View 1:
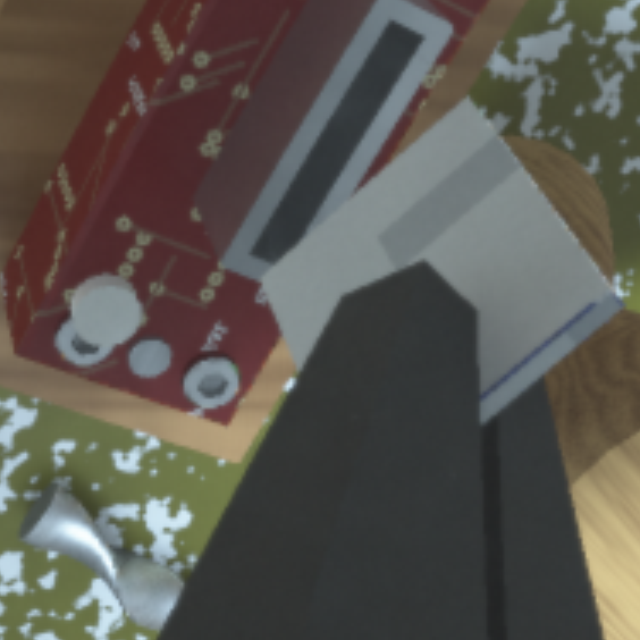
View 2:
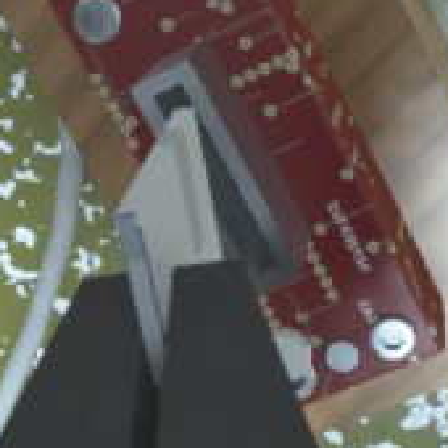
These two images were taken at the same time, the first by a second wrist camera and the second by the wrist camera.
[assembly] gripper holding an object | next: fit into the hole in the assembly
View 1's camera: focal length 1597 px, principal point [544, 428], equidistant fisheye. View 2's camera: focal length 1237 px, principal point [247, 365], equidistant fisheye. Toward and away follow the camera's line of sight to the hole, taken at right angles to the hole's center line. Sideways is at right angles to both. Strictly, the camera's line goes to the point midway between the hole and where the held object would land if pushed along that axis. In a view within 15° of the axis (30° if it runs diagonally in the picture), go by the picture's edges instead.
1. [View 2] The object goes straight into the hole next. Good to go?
No. Swing the object's rear end 2° left, pivoting on its leading end. Turn it 18° counterclockwise, as seen from its rear end. Then push it straight in.
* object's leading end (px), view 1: [368, 193]
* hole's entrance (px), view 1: [335, 146]
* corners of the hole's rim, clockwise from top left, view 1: [390, 18], [425, 36], [283, 268], [248, 254]
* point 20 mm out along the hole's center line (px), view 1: [400, 247]
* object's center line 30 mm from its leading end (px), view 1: [479, 391]
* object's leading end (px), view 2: [204, 208]
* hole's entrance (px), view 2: [217, 182]
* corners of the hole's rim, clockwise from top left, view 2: [152, 96], [181, 82], [280, 266], [251, 278]
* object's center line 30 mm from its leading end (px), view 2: [156, 327]
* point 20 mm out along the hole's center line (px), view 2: [187, 240]
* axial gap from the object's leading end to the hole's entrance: 10.1 mm
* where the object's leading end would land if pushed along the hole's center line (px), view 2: [218, 180]
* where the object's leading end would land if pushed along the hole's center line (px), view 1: [337, 146]
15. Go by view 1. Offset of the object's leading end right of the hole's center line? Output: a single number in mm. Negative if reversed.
0.2
